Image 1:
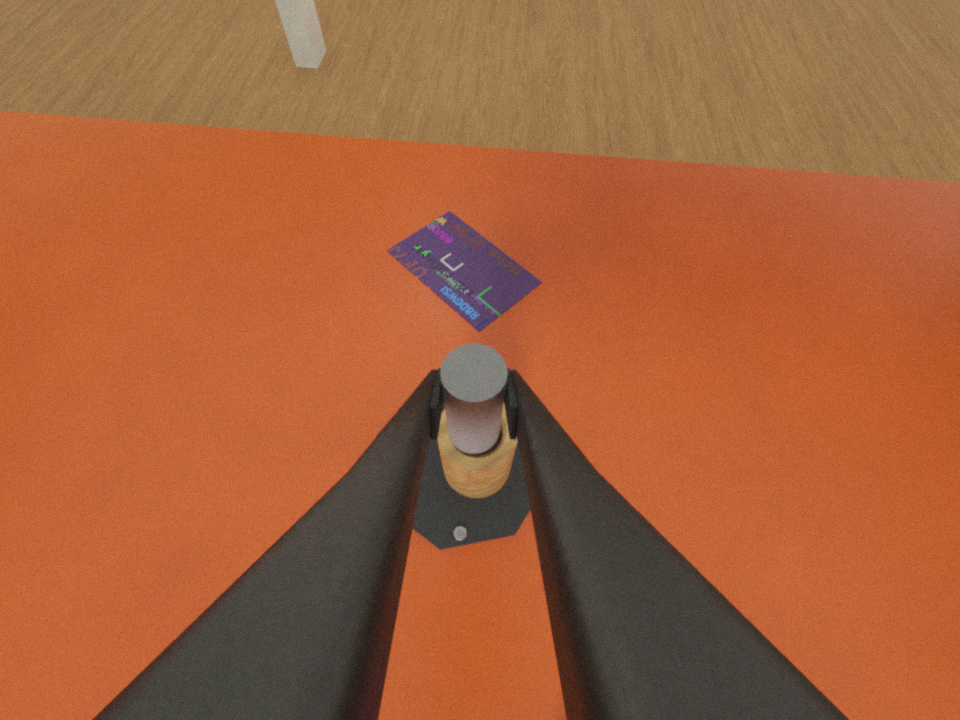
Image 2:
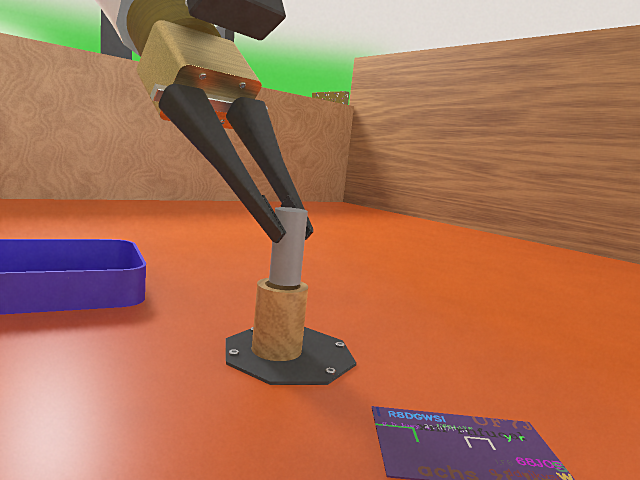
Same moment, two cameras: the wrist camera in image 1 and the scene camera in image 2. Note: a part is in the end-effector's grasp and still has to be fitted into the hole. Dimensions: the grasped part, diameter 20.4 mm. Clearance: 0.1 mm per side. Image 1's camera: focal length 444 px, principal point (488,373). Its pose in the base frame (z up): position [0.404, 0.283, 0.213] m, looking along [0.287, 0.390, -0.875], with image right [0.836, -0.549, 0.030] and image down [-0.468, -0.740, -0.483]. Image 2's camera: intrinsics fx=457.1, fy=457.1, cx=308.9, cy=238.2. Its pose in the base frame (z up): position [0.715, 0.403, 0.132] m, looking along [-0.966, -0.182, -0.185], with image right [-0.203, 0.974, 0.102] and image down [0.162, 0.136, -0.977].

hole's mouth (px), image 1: (477,430)
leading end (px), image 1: (473,428)
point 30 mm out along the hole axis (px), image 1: (478,397)
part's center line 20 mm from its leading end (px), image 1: (473,407)
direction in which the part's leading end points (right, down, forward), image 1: [-0.03, 0.48, 0.87]
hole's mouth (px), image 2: (282,284)
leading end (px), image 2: (284,281)
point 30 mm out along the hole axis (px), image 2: (287,238)
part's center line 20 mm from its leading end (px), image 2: (287,250)
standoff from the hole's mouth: 0.2 cm
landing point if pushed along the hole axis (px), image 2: (284,284)
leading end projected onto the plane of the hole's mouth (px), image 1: (473,430)

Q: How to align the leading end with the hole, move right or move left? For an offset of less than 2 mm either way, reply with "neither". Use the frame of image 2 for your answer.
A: neither

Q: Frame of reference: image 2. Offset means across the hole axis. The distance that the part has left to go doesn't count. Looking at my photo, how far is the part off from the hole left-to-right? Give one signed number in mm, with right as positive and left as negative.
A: +1 mm

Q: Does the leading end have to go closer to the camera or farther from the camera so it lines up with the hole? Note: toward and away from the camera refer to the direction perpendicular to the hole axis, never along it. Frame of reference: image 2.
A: closer

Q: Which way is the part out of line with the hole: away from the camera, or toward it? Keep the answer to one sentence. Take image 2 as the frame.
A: It is out of line away from the camera.
